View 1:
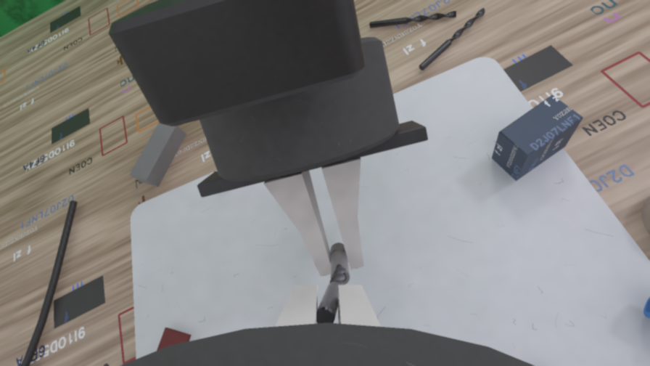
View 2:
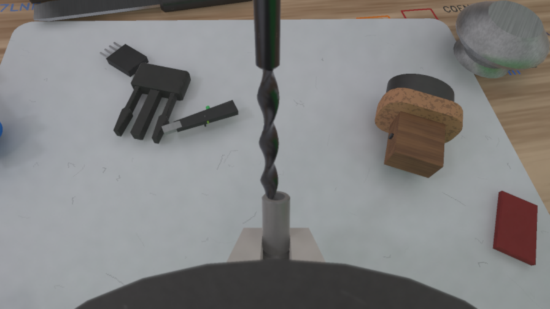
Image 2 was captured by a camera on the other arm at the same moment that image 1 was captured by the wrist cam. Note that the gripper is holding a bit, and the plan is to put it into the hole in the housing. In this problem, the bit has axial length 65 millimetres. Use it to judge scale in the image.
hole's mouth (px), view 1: (340, 277)
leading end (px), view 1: (341, 269)
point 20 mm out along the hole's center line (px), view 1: (342, 306)
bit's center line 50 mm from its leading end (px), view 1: (330, 301)
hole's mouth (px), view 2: (276, 196)
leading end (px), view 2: (269, 193)
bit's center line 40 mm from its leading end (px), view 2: (267, 43)
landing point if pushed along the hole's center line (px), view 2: (269, 206)
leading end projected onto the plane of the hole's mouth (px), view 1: (340, 264)

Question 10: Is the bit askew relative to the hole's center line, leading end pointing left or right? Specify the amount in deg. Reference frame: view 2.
0°

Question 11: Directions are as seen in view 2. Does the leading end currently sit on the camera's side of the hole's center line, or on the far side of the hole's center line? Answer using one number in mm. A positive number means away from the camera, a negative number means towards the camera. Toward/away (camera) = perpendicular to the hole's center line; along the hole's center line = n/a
-6.2

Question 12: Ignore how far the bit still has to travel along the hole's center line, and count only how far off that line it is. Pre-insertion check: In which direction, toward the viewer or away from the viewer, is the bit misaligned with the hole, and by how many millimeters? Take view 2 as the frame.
Toward the viewer, 6.2 mm

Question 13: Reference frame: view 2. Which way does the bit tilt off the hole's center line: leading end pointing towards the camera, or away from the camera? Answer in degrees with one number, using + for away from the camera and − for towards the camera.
21

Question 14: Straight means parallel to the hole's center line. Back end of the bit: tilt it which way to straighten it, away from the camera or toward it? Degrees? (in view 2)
Away from the camera, 21°

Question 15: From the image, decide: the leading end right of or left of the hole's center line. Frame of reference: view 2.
left

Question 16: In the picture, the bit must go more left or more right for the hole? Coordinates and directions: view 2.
More right
